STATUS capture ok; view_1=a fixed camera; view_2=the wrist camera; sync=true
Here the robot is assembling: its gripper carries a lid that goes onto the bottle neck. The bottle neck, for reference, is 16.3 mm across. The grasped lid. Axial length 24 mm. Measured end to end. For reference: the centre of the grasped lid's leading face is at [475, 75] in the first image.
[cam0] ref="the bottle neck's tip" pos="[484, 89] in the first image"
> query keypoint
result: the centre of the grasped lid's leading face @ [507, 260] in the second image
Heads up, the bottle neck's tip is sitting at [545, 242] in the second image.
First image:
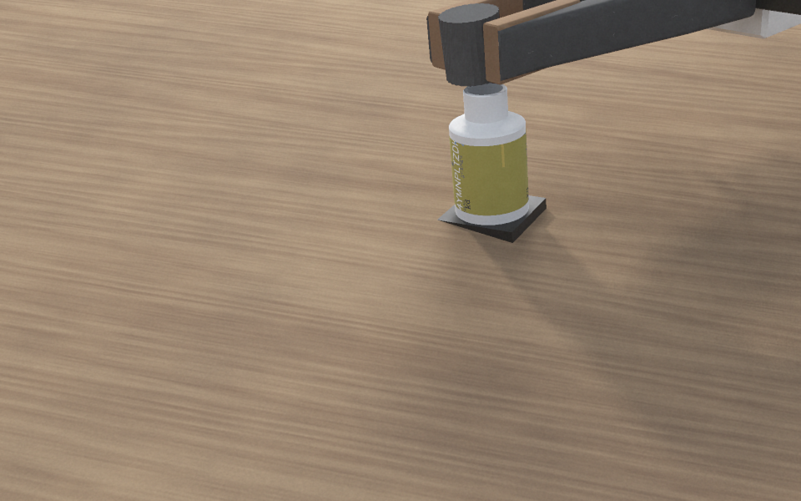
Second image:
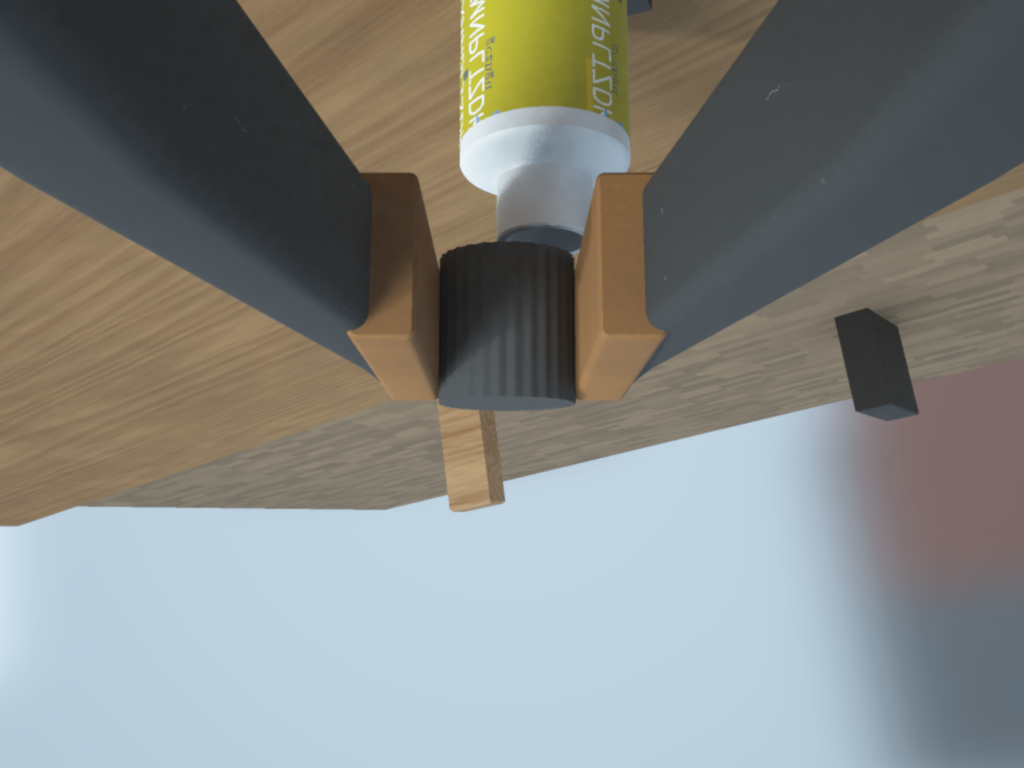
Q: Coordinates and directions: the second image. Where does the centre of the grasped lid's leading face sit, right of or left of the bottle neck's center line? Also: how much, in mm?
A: left, 6.4 mm
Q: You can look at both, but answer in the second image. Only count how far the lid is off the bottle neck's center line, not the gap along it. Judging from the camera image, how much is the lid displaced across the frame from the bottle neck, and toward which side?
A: 6.4 mm toward the left
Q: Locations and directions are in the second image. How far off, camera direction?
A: 1.7 mm too close to the camera.
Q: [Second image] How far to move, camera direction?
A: 1.7 mm away from the camera.
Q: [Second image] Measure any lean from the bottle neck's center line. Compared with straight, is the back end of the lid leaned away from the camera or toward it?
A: Away from the camera
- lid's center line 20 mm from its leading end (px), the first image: [469, 23]
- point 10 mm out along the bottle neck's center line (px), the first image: [483, 62]
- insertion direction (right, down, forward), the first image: [0.09, 0.88, 0.46]
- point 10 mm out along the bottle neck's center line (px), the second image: [545, 300]
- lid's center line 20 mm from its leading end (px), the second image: [507, 380]
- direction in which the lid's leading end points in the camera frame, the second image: [0.00, -0.99, 0.12]
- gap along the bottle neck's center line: 3.6 mm
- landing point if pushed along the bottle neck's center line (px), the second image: [507, 239]
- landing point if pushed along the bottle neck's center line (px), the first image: [476, 84]
